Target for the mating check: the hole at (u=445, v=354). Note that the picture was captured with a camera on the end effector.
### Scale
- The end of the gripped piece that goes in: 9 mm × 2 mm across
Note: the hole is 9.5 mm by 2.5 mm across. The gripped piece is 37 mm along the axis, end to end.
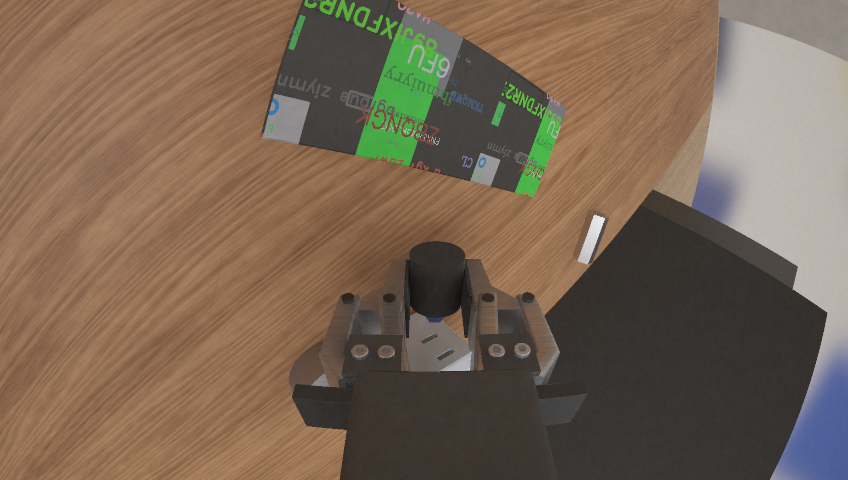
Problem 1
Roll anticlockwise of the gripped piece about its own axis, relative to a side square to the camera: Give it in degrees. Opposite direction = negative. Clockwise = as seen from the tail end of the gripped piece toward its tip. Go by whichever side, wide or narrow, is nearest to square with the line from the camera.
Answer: +2
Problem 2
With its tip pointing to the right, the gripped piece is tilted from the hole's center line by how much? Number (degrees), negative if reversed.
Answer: 0
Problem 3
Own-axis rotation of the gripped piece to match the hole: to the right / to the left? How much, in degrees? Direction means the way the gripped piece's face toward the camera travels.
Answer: right, 37°
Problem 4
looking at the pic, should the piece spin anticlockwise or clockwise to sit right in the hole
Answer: anticlockwise
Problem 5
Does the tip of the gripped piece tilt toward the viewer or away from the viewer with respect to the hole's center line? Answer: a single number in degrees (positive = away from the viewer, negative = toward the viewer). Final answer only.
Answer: -3
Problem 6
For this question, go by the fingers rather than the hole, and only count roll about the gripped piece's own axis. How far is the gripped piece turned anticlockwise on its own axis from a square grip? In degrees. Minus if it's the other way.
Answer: -1
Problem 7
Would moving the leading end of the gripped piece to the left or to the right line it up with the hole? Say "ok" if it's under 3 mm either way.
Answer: right
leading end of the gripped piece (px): (434, 321)
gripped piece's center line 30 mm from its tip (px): (436, 268)
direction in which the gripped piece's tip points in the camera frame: [-0.01, 0.87, 0.49]
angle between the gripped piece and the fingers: 92°
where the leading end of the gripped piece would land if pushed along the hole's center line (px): (433, 354)
